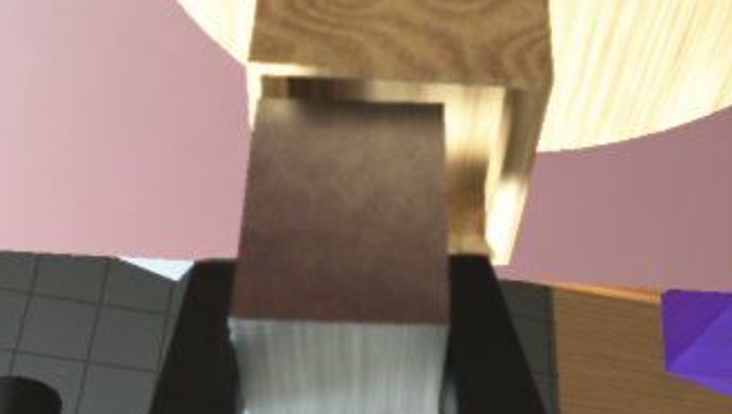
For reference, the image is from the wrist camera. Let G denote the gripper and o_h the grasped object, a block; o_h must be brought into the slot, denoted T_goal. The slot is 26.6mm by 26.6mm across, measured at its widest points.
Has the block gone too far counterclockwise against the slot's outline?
Yes
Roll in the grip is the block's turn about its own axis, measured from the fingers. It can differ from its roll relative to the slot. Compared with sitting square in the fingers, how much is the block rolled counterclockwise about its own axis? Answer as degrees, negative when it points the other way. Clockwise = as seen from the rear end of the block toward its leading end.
0
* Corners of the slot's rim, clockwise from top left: [278, 87], [519, 101], [486, 248], [283, 237]
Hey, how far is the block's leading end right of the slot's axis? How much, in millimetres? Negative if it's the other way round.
-5
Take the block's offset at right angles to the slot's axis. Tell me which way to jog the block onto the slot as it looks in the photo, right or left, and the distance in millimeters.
Right, 5 millimeters
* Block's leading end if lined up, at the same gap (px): [390, 181]
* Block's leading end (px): [350, 164]
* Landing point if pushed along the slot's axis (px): [350, 158]
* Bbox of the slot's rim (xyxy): [278, 87, 519, 248]
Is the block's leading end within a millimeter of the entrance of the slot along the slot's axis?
Yes
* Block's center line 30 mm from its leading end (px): [340, 381]
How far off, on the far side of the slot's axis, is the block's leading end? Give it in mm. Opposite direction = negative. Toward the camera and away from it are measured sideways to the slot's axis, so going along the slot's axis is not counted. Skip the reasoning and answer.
-3
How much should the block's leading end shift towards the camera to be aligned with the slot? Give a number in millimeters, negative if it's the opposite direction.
-3
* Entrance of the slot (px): [391, 175]
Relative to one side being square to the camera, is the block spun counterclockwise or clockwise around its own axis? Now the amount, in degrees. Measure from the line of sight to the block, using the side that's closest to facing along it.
Counterclockwise, 2°
